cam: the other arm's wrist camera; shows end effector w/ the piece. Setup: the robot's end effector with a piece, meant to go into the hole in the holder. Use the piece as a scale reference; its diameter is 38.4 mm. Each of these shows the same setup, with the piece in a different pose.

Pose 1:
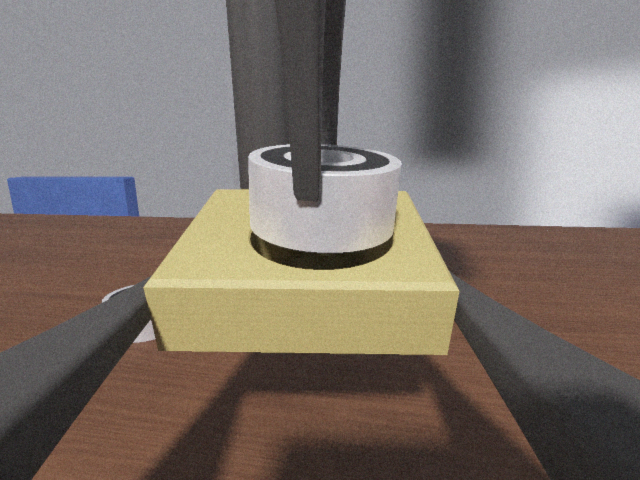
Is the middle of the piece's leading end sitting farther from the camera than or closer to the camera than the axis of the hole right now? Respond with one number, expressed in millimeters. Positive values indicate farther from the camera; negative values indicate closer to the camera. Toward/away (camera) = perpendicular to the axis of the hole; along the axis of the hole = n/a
0
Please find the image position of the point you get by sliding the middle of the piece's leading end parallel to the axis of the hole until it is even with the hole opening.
[321, 232]
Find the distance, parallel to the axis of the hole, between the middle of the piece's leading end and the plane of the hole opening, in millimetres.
3 mm

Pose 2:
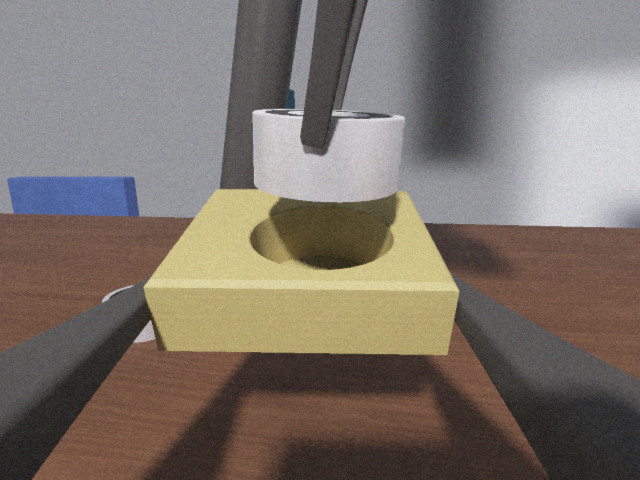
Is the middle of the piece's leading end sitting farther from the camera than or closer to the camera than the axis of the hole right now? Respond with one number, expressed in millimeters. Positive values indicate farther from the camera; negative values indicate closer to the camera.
5
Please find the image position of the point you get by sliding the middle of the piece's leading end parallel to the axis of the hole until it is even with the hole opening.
[325, 224]
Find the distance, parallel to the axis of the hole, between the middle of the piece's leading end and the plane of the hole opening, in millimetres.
12 mm

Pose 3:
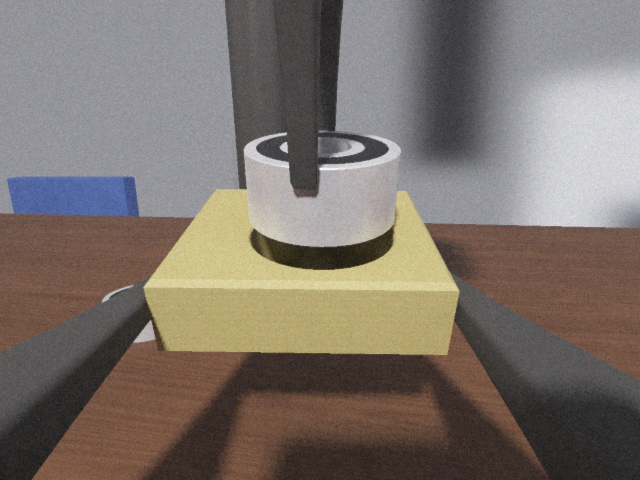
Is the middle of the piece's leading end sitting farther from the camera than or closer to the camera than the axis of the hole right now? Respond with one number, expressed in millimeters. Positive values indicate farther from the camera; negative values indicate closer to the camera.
0
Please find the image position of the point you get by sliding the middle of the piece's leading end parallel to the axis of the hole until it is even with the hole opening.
[321, 232]
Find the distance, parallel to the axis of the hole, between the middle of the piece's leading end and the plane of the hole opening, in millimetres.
6 mm

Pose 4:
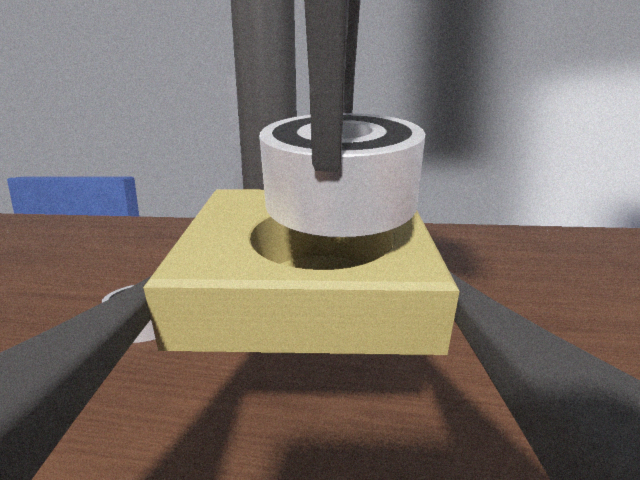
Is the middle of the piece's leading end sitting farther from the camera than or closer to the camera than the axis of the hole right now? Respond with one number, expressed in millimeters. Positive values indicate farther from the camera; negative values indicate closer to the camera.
-2
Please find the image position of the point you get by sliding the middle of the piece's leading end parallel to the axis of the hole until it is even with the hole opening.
[339, 236]
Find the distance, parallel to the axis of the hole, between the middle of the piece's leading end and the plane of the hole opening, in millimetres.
10 mm

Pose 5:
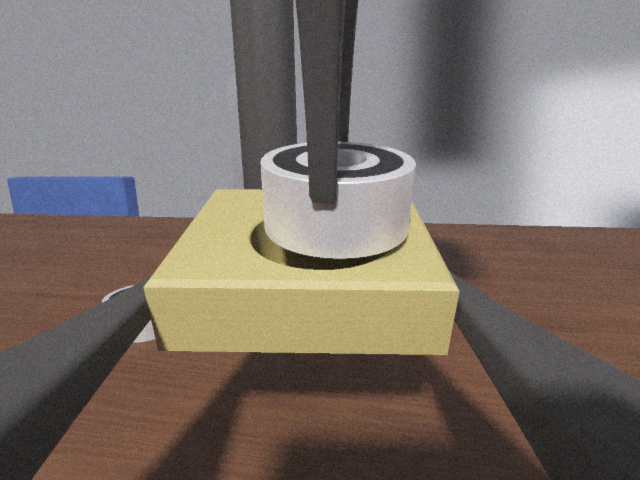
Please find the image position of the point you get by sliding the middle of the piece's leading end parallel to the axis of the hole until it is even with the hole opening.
[335, 232]
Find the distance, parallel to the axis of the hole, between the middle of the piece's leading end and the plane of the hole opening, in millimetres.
3 mm

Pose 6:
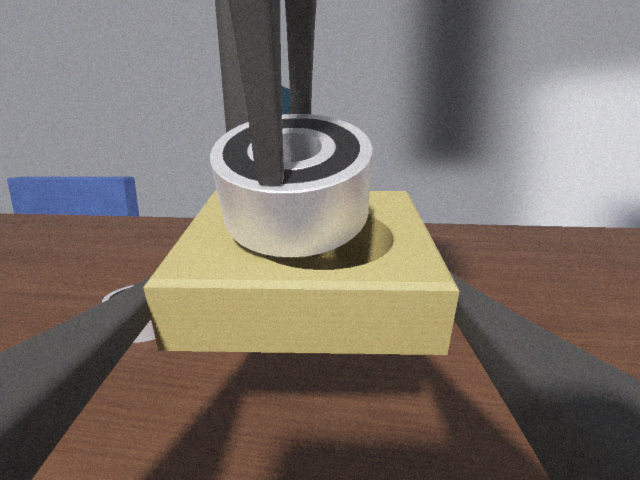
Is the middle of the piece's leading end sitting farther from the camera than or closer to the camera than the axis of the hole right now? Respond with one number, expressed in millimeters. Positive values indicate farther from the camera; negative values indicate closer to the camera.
1
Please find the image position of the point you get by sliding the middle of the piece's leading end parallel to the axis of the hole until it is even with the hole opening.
[296, 231]
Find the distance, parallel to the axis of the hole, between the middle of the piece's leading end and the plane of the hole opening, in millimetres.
7 mm
